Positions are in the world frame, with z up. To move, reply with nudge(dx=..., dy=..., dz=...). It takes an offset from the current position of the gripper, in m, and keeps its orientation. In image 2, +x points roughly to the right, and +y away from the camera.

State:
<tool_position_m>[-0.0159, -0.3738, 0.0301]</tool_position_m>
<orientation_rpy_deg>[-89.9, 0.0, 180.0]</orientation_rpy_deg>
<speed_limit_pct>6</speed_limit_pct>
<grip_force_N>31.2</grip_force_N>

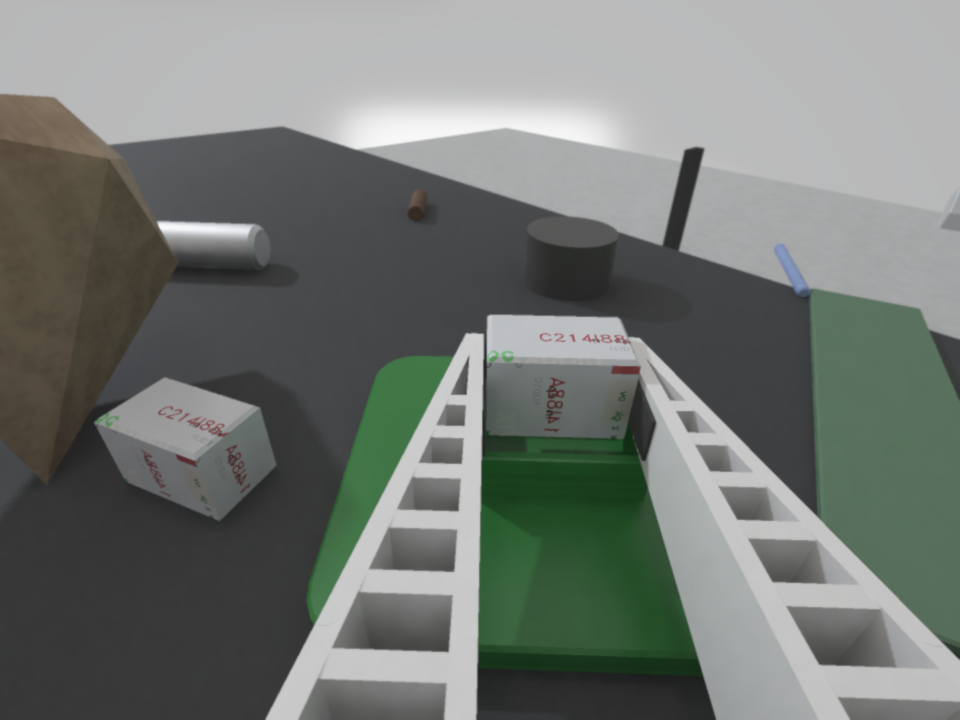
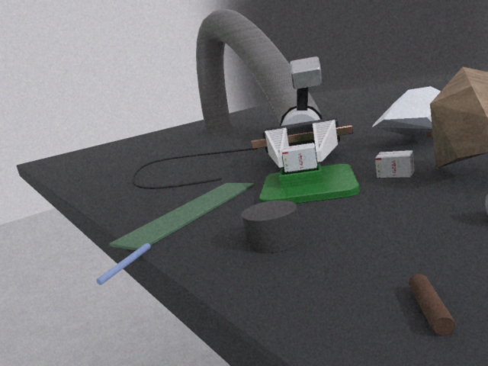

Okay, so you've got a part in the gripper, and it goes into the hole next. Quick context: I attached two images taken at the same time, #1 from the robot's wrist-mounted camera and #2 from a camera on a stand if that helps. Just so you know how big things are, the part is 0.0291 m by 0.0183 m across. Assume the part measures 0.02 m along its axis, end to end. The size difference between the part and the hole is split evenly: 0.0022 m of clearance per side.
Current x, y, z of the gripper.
[-0.0159, -0.3738, 0.0301]
